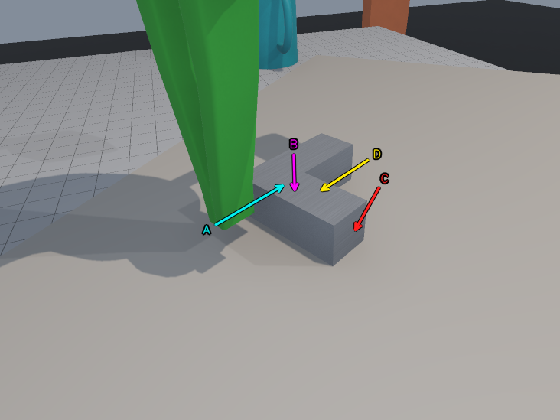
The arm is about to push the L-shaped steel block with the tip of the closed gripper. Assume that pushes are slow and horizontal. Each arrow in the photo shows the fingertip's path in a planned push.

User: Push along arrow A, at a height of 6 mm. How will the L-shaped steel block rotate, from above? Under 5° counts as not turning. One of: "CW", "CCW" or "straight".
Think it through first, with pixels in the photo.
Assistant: The push goes from [215, 224] to [282, 185].
In the photo, it goes mostly right.
The center of mass is at [305, 190]. Projected to the push's height, it's at [306, 200].
The push's line passes above the center of mass.
Pushing right, above the center of mass, turns it clockwise.
Answer: CW
